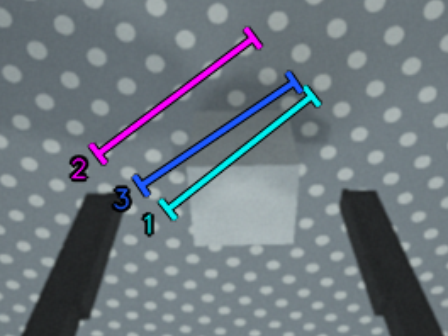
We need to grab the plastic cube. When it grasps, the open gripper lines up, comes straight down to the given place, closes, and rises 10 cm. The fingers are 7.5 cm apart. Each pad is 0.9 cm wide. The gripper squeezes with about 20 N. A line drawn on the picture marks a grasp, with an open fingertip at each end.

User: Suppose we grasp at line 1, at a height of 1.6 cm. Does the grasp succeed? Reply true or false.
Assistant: false
